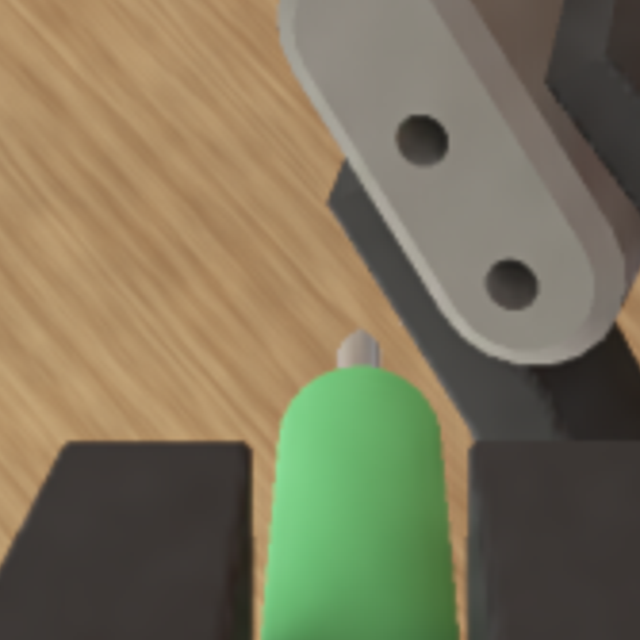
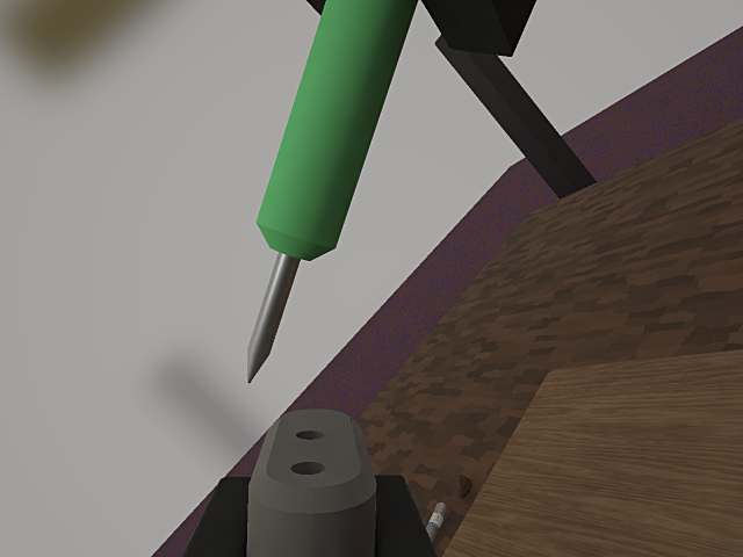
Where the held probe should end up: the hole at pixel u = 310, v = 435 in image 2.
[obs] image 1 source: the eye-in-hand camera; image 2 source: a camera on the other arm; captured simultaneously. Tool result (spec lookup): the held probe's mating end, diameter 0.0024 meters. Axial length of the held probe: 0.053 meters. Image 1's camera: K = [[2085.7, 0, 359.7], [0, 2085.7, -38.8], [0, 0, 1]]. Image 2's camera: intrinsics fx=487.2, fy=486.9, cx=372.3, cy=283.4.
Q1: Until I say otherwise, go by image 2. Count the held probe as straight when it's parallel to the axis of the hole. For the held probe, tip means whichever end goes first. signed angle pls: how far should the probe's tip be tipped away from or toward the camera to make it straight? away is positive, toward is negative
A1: -8°
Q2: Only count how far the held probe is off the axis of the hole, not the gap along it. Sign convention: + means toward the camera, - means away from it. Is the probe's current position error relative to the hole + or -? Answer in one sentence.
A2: The error is +.
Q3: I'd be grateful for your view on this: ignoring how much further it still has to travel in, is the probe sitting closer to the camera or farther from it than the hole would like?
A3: closer
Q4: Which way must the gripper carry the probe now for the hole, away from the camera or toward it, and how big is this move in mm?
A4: Away from the camera, 6.6 mm.
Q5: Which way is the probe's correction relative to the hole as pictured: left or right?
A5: Right
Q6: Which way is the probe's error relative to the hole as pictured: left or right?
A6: Left
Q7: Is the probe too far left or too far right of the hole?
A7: left
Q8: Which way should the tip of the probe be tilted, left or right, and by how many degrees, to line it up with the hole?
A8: Right, 16 degrees
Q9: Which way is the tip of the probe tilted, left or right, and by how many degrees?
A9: Left, 16 degrees
